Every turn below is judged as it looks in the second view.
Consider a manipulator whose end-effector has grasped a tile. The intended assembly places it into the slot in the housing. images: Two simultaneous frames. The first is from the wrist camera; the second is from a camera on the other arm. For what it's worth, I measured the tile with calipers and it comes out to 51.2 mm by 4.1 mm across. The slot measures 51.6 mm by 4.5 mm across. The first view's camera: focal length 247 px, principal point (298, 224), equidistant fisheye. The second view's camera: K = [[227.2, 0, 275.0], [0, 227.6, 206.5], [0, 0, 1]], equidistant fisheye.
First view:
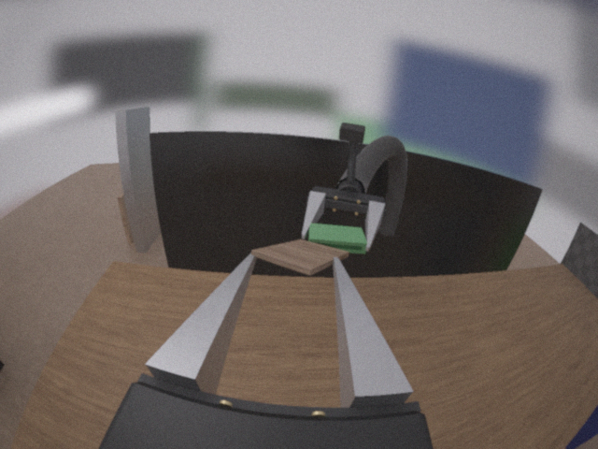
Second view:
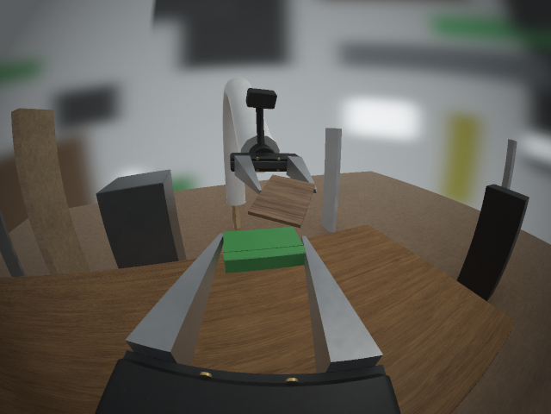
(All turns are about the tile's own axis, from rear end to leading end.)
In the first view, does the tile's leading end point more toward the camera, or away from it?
Away

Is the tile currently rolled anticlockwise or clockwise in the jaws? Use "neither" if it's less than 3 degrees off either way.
Anticlockwise
